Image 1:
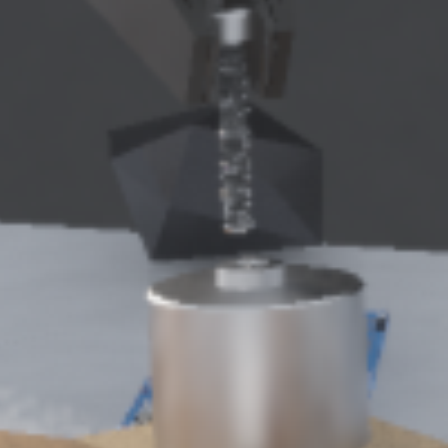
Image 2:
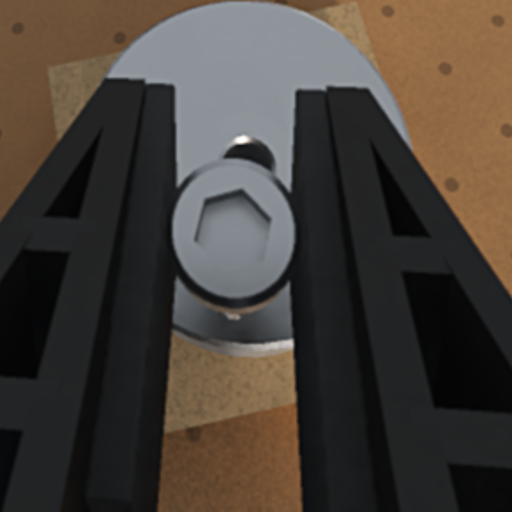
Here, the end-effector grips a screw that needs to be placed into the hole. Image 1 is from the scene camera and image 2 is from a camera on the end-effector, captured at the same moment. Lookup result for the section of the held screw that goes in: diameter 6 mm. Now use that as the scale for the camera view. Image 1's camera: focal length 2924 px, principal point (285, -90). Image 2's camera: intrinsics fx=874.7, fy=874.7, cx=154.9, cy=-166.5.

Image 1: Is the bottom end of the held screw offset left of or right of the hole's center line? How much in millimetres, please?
left, 2.1 mm
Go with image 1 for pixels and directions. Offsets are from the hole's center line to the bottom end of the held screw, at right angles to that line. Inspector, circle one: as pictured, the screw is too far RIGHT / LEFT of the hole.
Left
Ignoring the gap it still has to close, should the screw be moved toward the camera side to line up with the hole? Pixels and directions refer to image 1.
Yes
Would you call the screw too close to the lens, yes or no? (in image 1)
No
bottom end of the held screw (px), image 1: (238, 228)
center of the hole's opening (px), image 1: (250, 264)
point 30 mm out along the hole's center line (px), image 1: (243, 111)
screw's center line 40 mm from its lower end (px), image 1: (229, 28)
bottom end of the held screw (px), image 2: (232, 288)
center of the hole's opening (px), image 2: (246, 167)
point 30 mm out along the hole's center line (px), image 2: (251, 99)
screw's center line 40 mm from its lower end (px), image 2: (233, 236)
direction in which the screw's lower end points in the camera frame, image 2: [0.07, 0.53, 0.84]
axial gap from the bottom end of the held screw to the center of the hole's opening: 4.8 mm
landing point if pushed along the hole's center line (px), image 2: (232, 292)
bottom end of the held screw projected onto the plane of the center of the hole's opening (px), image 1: (239, 252)
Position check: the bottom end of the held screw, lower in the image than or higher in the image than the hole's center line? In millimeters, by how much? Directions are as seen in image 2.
lower, 13.5 mm
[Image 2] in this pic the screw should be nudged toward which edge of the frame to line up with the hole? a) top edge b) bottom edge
a
